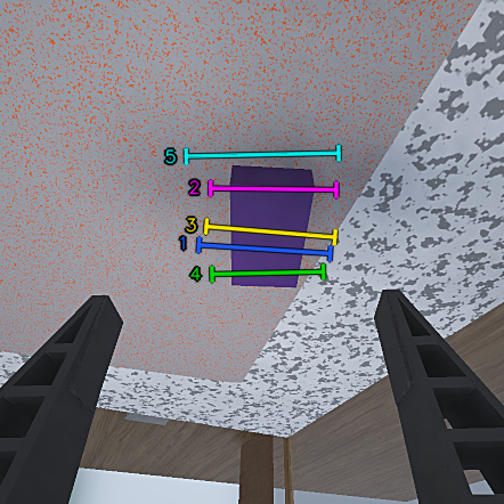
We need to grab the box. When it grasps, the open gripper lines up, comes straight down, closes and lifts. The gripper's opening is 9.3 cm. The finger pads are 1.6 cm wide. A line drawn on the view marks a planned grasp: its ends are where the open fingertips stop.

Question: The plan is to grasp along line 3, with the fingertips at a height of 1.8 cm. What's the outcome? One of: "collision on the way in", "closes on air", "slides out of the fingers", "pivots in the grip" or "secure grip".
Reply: secure grip
